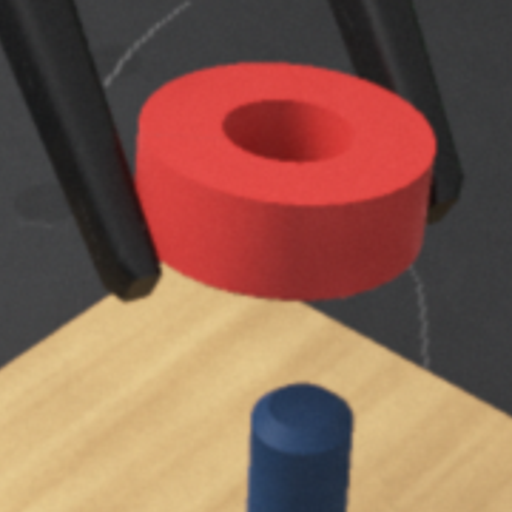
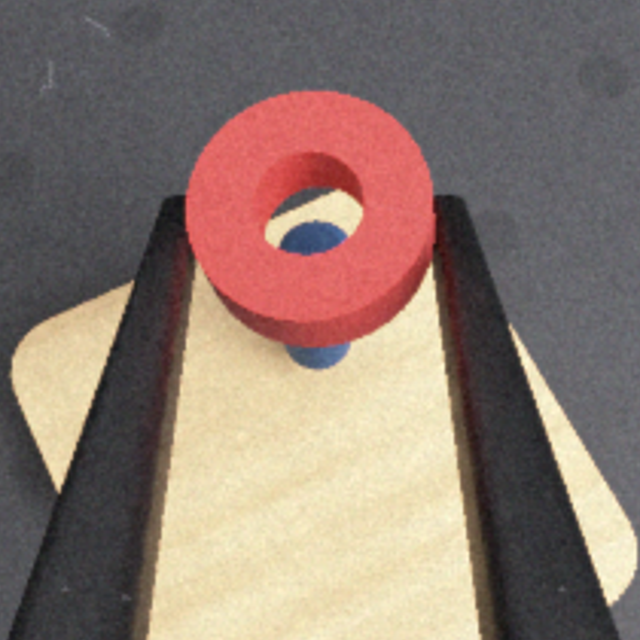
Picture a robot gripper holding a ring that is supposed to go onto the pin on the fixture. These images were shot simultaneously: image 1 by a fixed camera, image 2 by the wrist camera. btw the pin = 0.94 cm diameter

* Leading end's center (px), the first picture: x=278, y=225
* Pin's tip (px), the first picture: x=303, y=405
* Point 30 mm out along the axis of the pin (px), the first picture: x=320, y=133
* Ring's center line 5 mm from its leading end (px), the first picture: x=284, y=175
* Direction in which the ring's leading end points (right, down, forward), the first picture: [-0.13, 0.89, 0.43]
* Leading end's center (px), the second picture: x=317, y=235
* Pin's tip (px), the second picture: x=315, y=249
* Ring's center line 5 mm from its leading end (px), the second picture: x=312, y=218
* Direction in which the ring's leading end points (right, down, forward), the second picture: [0.11, 0.35, 0.93]
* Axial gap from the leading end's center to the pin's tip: 16.1 mm
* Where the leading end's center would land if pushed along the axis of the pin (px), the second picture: x=318, y=296
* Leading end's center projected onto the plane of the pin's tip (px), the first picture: x=271, y=364

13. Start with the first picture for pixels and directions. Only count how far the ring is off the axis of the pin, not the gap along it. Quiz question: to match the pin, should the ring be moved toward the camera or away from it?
Toward it

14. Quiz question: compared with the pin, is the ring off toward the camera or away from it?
Away from it

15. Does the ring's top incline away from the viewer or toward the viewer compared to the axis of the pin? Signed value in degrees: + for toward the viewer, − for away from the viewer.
-7.1

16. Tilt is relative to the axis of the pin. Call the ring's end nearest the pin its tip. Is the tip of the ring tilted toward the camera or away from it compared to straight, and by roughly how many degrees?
Toward the camera, 7.1°

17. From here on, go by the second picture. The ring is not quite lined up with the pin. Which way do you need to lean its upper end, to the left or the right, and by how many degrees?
To the right, 5.6°

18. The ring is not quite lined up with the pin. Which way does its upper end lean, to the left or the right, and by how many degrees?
To the left, 5.6°
